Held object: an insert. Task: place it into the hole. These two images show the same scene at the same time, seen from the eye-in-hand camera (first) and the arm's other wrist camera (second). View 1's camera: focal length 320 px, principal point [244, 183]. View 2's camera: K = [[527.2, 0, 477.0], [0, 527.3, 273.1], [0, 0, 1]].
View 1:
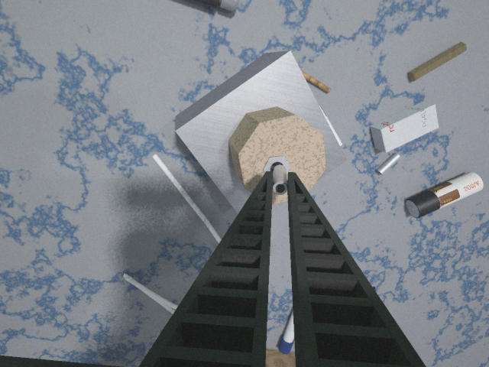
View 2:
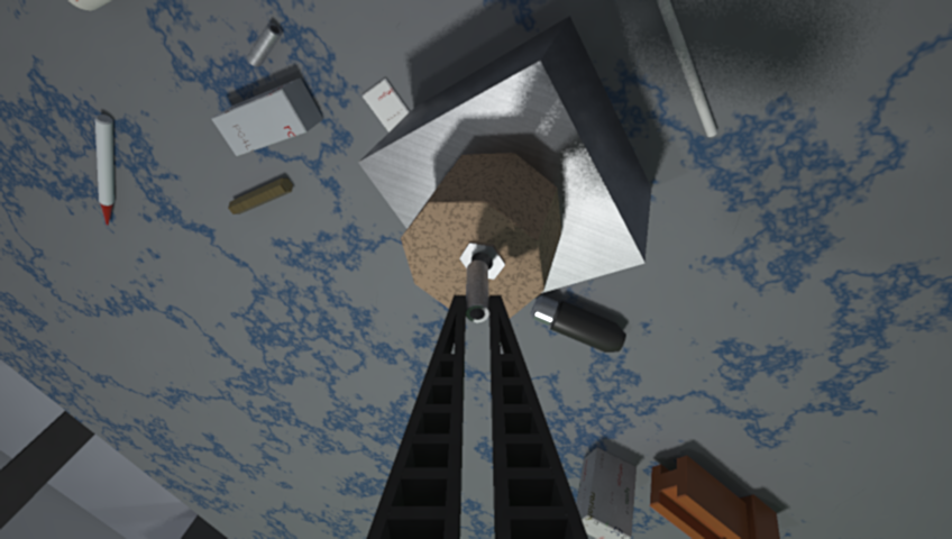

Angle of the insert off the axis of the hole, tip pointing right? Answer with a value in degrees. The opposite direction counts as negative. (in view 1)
17

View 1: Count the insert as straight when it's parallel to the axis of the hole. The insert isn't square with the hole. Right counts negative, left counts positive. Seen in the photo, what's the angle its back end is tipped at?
17°

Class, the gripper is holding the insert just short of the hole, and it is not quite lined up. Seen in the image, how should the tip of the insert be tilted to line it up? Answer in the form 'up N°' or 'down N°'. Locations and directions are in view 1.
down 3°
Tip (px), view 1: [279, 171]
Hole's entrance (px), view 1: [277, 168]
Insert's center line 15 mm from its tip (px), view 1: [280, 181]
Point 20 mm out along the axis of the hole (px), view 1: [288, 180]
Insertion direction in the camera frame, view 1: [-0.20, -0.35, 0.92]
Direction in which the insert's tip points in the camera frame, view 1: [0.10, -0.40, 0.91]
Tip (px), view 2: [477, 269]
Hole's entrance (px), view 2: [482, 261]
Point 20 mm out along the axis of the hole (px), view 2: [463, 299]
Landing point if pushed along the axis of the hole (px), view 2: [481, 261]
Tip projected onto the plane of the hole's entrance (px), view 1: [277, 168]

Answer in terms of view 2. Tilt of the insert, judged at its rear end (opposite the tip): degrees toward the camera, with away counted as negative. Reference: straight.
9°

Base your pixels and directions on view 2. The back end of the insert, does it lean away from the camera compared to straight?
No
